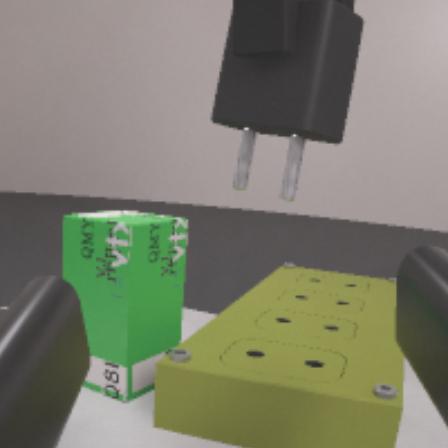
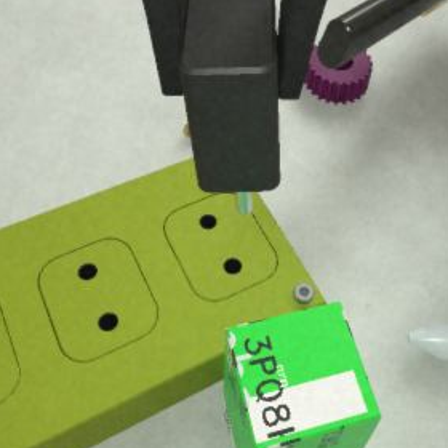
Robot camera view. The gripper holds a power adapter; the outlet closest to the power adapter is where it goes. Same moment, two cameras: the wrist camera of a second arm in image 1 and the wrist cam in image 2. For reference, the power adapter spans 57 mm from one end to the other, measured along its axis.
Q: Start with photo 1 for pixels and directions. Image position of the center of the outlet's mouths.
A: (284, 358)
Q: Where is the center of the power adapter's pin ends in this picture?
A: (261, 194)
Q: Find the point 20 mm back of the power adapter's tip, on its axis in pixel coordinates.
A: (274, 128)
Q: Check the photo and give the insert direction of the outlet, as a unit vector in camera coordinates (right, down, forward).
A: [-0.07, 0.97, 0.23]
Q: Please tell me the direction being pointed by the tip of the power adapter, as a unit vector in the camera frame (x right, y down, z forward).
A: [-0.18, 0.96, 0.21]
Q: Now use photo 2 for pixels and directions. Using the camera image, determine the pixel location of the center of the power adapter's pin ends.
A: (244, 181)
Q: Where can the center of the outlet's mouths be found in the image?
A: (220, 243)
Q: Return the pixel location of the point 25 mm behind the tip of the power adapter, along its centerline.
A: (239, 117)
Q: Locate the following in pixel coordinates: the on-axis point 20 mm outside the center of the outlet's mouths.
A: (220, 210)
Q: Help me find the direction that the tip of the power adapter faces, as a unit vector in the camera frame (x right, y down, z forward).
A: [0.00, 0.70, 0.71]
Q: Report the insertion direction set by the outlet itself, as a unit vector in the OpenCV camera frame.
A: [-0.09, 0.65, 0.75]
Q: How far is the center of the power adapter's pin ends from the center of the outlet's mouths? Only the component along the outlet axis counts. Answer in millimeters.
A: 49.9 mm
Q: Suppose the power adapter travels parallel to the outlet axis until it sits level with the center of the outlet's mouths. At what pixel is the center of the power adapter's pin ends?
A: (239, 270)
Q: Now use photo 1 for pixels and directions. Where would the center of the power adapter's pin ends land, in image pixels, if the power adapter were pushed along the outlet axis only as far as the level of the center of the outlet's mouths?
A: (247, 353)
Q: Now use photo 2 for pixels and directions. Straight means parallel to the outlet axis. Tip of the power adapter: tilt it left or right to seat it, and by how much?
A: Left by 5°
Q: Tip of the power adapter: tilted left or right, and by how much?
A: Right by 5°
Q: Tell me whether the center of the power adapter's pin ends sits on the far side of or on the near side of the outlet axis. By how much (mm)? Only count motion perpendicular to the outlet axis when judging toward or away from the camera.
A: 9.8 mm to the near side
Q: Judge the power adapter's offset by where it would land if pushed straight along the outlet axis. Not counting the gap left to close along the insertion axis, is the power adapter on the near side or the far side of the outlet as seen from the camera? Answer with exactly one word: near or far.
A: near
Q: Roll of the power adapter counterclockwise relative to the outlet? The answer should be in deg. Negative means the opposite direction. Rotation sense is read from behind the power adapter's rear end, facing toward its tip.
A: -28
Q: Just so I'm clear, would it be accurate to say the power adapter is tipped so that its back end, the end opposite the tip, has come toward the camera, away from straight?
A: No
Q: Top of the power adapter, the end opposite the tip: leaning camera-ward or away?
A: Away
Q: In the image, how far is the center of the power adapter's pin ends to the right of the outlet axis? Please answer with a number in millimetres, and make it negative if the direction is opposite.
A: 6.6
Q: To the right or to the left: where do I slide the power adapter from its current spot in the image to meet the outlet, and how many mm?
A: To the left, 6.6 mm
